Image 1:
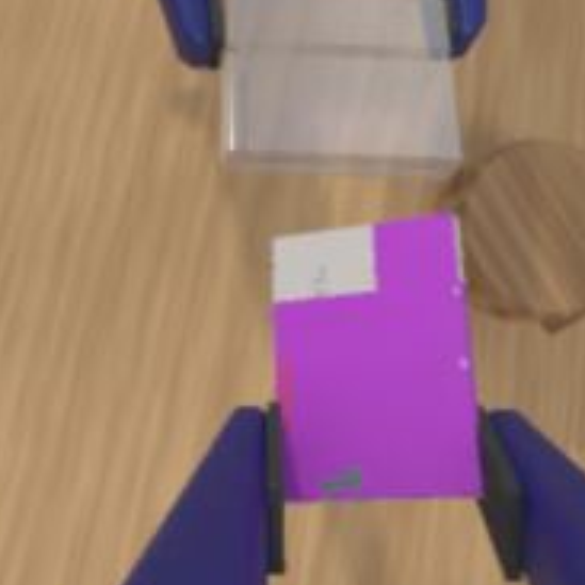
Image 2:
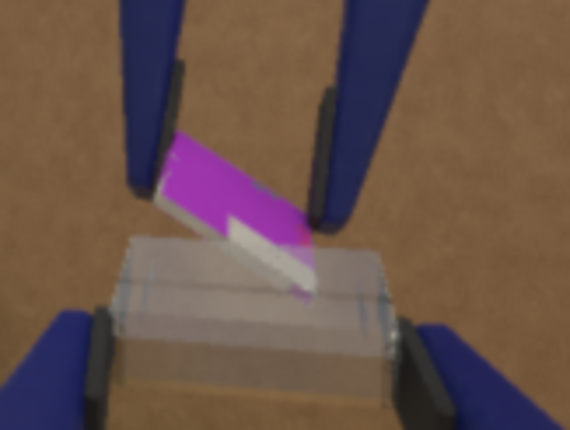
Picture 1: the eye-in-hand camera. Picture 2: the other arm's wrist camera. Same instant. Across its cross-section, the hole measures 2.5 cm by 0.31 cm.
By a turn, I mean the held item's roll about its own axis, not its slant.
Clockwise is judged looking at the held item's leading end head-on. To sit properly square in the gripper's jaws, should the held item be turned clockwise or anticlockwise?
anticlockwise
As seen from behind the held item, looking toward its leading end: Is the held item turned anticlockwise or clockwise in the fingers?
anticlockwise
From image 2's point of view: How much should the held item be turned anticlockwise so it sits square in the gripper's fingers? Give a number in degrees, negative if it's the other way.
24
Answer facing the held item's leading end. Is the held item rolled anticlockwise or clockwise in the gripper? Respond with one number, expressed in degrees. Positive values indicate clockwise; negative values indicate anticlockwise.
24
